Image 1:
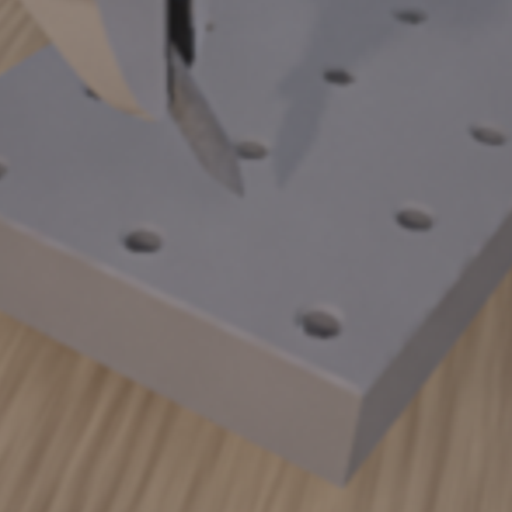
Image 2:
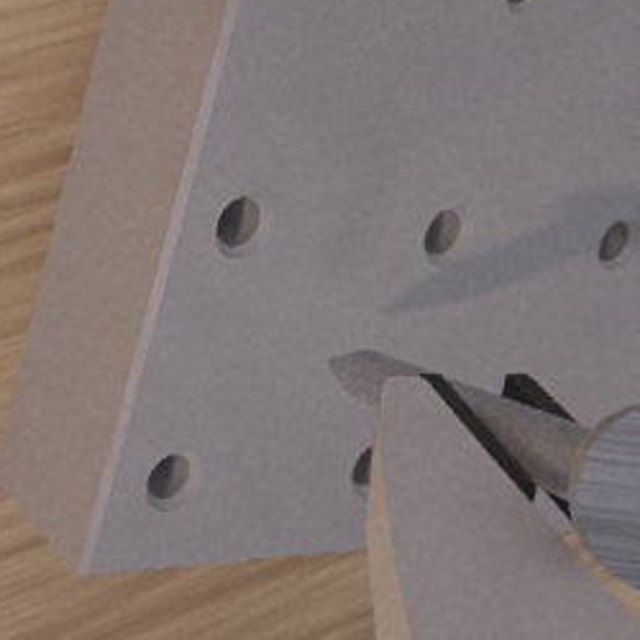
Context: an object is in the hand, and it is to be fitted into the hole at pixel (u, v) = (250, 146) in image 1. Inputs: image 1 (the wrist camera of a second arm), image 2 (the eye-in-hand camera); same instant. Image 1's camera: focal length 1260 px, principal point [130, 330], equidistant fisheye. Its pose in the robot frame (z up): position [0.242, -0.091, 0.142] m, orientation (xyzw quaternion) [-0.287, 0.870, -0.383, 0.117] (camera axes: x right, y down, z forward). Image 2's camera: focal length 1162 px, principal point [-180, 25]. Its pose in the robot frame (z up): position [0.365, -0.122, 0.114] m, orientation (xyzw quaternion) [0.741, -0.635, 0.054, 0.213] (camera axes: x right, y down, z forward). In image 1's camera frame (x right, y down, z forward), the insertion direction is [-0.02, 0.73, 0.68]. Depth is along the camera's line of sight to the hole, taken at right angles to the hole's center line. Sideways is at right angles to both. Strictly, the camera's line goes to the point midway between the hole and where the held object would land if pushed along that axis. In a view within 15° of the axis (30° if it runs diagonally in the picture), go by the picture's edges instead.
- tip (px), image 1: [241, 195]
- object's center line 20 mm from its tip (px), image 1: [187, 106]
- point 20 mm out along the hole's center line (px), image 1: [259, 46]
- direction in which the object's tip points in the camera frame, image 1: [0.44, 0.56, 0.70]
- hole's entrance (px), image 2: [448, 235]
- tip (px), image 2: [330, 362]
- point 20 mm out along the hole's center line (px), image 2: [609, 314]
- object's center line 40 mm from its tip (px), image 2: [577, 463]
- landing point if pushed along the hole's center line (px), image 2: [276, 325]
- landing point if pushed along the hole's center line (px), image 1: [237, 238]
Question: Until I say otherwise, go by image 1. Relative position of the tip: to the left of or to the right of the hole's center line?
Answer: left
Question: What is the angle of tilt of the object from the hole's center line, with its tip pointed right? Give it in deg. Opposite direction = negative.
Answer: 26
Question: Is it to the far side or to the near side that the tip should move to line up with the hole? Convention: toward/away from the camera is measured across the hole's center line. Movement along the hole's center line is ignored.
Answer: far side
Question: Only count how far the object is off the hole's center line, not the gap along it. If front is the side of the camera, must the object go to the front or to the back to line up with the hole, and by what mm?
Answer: To the back, 26 mm.
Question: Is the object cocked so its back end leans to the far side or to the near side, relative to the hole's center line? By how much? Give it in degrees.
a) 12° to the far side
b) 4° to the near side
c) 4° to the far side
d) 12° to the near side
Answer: d
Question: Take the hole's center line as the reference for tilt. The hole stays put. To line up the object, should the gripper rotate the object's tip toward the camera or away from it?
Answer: Rotate the tip 12° toward the camera.
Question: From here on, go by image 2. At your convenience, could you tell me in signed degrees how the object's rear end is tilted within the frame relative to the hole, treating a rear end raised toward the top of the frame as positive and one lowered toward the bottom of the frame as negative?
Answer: +8°
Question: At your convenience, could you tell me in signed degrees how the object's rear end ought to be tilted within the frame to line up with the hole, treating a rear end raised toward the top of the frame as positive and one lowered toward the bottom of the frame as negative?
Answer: -8°
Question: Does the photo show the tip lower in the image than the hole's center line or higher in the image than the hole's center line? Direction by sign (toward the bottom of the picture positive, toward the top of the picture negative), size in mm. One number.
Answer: 19
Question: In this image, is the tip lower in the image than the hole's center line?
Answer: yes
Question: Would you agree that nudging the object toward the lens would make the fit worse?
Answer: Yes
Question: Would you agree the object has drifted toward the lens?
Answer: Yes
